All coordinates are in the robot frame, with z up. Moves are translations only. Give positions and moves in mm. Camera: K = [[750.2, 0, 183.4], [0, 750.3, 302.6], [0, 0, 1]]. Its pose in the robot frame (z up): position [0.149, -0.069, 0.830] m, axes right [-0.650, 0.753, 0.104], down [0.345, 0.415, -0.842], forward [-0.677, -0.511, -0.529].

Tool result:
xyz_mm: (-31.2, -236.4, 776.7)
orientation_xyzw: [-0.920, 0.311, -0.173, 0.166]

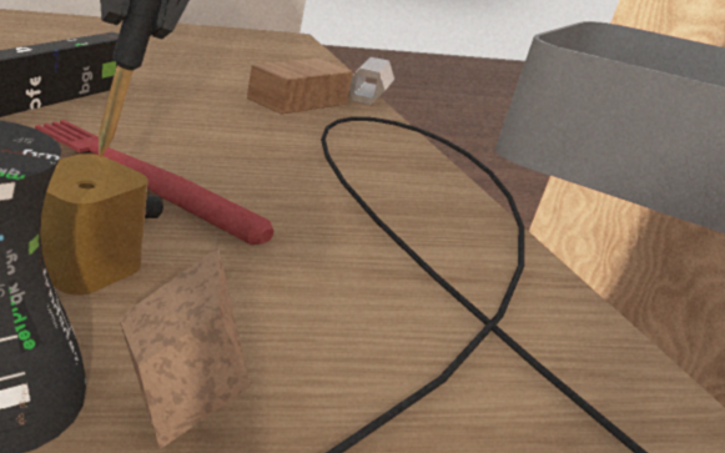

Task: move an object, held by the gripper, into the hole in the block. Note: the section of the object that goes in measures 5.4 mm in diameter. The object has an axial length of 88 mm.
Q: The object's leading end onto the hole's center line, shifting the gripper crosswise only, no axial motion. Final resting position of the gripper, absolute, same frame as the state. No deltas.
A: (-28.1, -239.2, 776.7)
